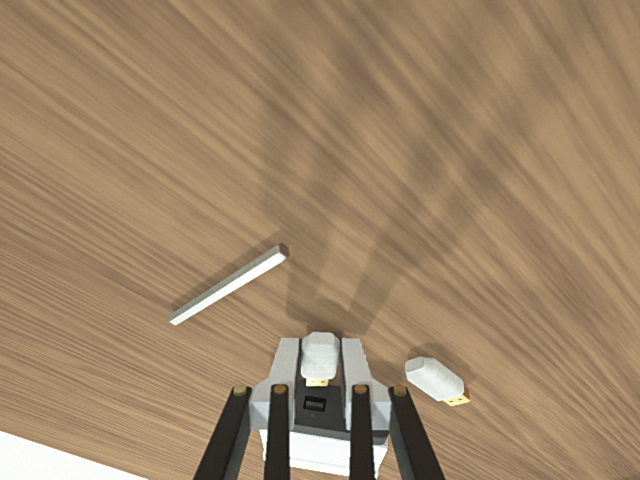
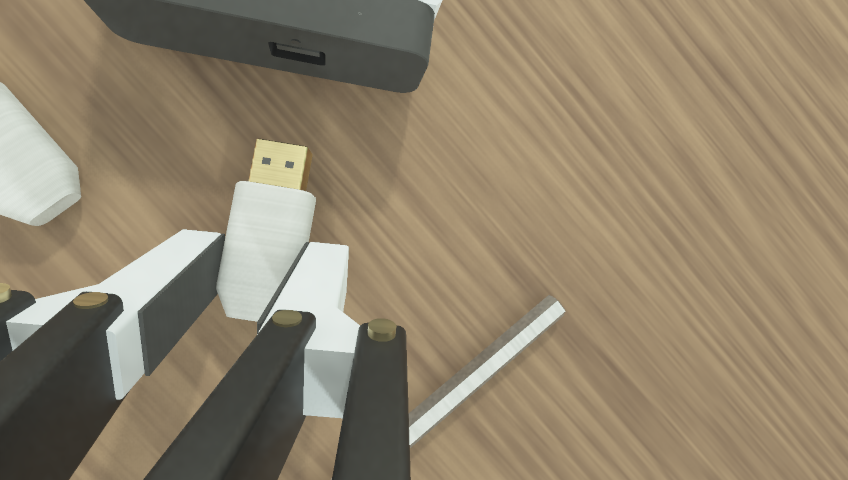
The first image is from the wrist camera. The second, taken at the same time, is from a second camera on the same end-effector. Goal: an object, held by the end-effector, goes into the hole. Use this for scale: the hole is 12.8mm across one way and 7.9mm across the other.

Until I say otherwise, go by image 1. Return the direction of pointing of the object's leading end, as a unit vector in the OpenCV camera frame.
[-0.07, 0.74, 0.67]
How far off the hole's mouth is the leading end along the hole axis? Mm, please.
21.1 mm
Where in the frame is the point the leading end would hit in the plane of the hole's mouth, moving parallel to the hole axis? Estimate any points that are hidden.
(316, 396)
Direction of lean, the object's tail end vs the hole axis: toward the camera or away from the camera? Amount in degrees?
0°
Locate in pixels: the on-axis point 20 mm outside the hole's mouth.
(315, 388)
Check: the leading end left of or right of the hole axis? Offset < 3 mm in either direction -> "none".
none
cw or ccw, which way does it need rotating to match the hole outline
cw
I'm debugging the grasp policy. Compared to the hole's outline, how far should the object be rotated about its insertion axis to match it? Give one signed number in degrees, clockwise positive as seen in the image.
8°
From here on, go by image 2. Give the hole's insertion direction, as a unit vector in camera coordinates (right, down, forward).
[0.12, -0.99, 0.09]
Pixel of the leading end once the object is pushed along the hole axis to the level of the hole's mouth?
(298, 61)
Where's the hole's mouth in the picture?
(297, 54)
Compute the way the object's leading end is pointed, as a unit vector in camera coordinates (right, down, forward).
[0.15, -0.98, 0.09]
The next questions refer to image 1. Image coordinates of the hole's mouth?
(314, 403)
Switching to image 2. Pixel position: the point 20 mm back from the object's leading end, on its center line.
(270, 228)
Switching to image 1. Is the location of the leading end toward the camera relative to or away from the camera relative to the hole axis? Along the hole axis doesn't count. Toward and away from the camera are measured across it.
away
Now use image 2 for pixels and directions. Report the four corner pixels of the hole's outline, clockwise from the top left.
(267, 40), (325, 52), (325, 66), (271, 55)
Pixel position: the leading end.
(285, 146)
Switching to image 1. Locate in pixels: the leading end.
(317, 379)
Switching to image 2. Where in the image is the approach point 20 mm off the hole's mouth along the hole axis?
(285, 137)
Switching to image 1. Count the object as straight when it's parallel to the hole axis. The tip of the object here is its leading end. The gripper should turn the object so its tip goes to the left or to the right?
So the tip goes to the right.
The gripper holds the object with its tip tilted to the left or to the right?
The tip is tilted to the left.
